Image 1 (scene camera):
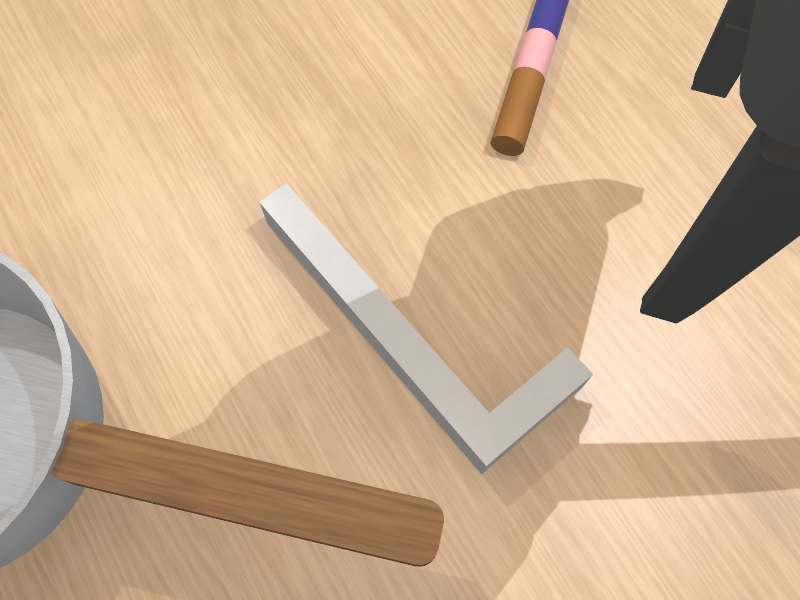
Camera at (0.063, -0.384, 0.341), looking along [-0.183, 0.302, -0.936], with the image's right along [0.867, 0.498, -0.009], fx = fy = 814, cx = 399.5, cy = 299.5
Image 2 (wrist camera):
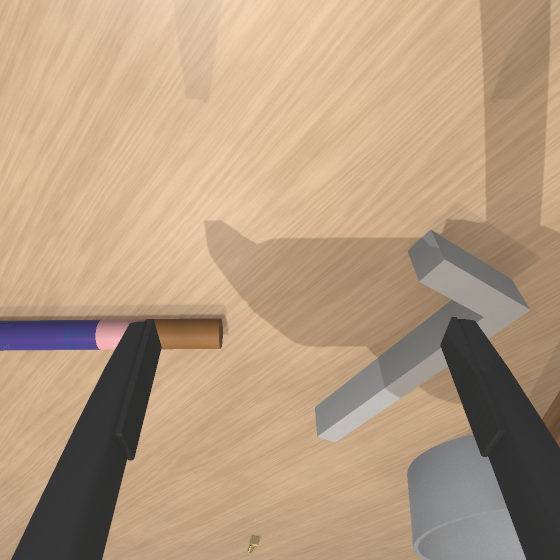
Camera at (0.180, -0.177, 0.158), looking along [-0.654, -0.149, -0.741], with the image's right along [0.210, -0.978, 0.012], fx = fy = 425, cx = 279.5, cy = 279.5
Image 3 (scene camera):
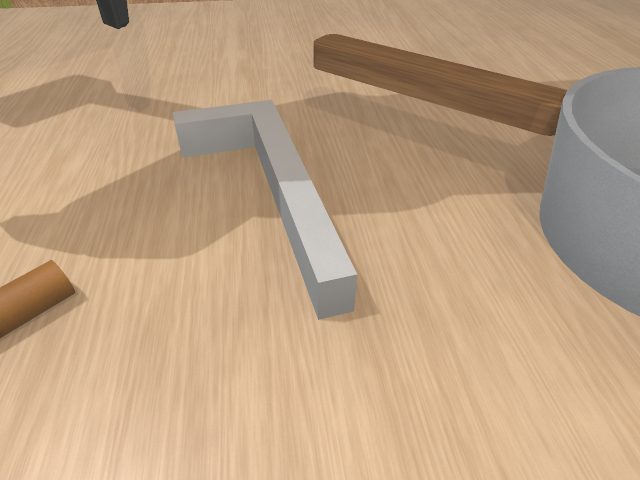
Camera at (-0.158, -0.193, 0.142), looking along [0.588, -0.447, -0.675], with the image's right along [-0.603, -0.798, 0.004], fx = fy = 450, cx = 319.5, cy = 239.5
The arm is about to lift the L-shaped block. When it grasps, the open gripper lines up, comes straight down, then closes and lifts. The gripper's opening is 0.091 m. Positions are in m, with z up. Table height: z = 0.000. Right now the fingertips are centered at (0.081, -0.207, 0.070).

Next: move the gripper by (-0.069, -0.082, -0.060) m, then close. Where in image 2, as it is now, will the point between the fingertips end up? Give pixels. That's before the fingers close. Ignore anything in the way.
(409, 349)

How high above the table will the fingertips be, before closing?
0.010 m

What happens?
It's held firmly, and lifts cleanly.
